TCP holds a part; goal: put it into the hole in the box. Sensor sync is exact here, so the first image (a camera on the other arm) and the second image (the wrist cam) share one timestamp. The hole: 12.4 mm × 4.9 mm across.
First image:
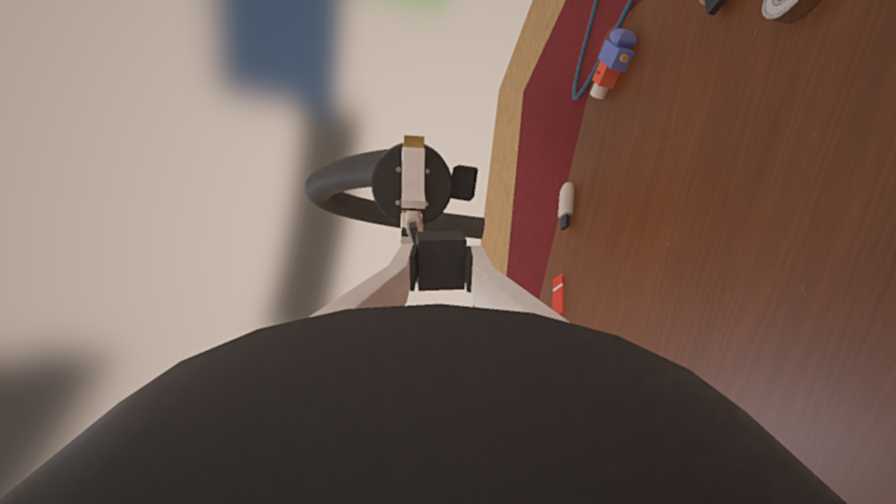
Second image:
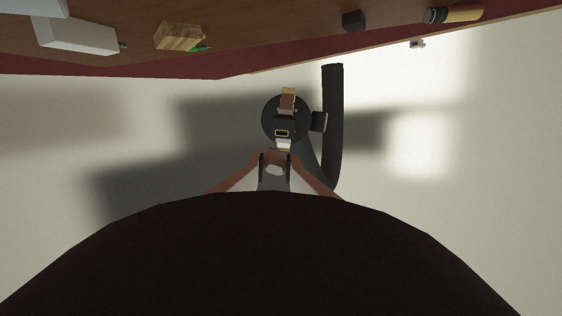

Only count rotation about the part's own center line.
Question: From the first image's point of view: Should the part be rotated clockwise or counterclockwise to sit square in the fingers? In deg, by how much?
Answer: 16° clockwise
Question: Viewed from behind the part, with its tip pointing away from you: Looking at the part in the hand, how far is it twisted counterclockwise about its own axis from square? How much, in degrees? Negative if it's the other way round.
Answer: -16
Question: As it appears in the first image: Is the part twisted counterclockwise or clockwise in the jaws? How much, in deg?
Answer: 16° counterclockwise
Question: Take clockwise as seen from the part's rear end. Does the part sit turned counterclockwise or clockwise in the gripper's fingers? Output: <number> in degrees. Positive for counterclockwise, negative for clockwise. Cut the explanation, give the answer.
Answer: -16
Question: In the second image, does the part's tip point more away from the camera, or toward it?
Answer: Away
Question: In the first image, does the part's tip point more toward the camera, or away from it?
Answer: Toward
